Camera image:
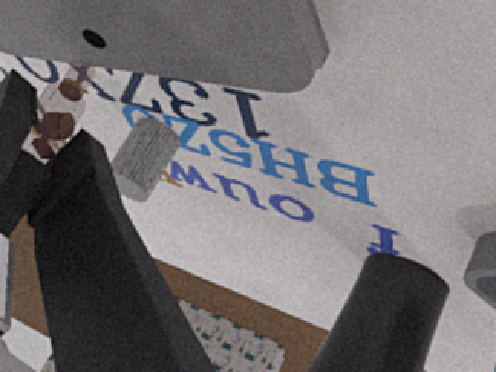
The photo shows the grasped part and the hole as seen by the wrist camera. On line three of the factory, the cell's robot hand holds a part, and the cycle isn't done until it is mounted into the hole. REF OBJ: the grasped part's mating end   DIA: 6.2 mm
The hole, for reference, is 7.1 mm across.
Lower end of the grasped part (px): (84, 68)
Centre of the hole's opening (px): (93, 39)
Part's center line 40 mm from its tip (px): (2, 195)
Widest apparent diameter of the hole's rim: 28 px
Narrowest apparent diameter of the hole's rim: 14 px
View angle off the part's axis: 53 degrees
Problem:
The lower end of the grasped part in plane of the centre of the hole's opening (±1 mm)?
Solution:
No
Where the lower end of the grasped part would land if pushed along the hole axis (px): (106, 36)
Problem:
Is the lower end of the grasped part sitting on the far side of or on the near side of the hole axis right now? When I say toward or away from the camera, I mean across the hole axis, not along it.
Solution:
Near side
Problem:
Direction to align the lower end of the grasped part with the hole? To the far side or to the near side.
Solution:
Far side
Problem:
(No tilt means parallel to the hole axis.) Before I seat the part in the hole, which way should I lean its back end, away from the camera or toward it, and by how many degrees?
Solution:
Away from the camera, by 10 degrees.
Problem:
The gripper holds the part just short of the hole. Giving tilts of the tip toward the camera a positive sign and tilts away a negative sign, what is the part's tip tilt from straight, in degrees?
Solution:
-10°
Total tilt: 10 degrees
